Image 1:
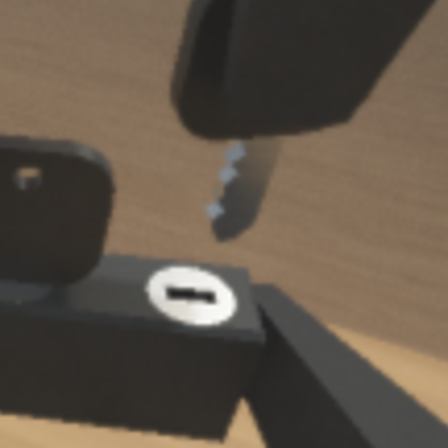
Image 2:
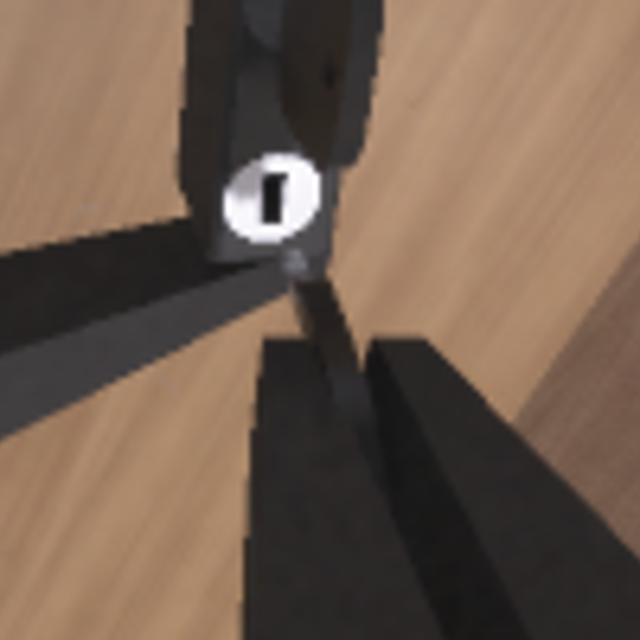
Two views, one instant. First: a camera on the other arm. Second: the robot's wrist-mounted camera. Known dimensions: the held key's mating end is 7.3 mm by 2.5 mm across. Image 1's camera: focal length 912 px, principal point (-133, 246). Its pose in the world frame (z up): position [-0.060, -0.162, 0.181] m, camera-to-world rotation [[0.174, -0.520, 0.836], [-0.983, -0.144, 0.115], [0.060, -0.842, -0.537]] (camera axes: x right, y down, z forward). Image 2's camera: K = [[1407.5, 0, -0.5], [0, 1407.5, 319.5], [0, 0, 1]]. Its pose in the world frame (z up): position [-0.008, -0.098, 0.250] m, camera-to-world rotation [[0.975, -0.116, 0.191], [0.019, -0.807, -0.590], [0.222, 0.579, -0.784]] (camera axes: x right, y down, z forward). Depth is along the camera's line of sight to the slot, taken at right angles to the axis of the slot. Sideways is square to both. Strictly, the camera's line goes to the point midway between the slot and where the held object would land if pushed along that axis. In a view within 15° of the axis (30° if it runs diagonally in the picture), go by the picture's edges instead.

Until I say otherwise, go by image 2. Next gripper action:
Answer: Tilt the held key's back end 3 degrees to the right and 3 degrees further from the camera, pivoting on its tip. Roll it 15 degrees clockwise, as seen from its back end. Shift the held key 0.0013 m to the right and 0.0008 m nearer to the camera. Then slide it straight in.
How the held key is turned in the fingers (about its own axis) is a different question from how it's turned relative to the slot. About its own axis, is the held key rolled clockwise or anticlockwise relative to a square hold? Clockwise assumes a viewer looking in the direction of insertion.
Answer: Anticlockwise
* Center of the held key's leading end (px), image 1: (221, 235)
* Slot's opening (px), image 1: (190, 295)
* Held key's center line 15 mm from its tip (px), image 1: (247, 157)
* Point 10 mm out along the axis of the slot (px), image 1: (206, 247)
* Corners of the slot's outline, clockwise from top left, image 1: (164, 285), (215, 291), (217, 304), (165, 298)
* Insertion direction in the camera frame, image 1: [-0.01, 0.76, 0.64]
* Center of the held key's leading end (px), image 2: (290, 258)
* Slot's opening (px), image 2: (272, 198)
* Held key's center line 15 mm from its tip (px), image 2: (312, 323)
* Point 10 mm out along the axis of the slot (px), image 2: (291, 236)
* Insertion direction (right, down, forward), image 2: [-0.08, -0.57, 0.82]
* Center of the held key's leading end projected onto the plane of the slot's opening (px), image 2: (265, 207)
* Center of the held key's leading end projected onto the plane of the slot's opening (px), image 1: (200, 299)
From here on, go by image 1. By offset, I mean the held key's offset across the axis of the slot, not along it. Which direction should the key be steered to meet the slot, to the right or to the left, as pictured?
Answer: It should be steered to the left.
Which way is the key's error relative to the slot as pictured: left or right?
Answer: Right
